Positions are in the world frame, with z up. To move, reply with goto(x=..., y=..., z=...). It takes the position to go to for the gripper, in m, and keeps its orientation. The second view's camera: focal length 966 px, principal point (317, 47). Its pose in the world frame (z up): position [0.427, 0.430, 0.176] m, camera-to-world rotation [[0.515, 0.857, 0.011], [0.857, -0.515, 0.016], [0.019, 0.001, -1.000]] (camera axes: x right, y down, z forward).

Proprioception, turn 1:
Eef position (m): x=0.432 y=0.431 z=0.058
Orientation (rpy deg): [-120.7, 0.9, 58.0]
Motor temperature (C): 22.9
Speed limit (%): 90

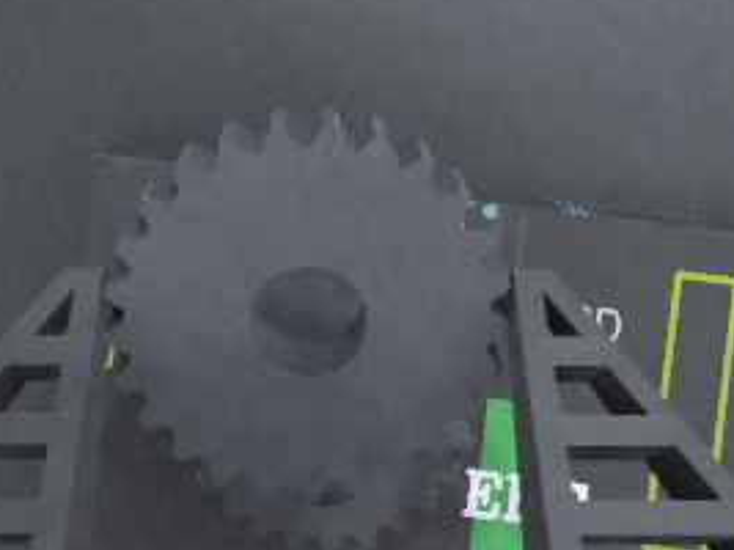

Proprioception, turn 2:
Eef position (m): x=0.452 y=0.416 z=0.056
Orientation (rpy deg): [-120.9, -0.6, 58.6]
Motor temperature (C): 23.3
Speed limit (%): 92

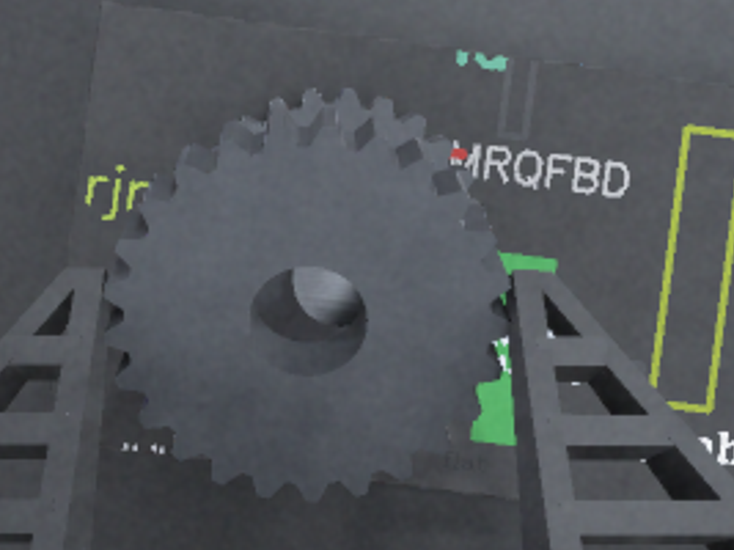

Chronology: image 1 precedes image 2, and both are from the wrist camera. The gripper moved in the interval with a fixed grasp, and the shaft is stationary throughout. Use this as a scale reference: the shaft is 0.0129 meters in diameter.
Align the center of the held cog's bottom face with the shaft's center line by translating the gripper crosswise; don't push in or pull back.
goto(x=0.454, y=0.420, z=0.056)
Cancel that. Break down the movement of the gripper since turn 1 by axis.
x=0.020 y=-0.015 z=-0.002
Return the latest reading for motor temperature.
23.3 C
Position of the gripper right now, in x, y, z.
x=0.452 y=0.416 z=0.056
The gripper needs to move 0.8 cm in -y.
goto(x=0.452, y=0.408, z=0.056)
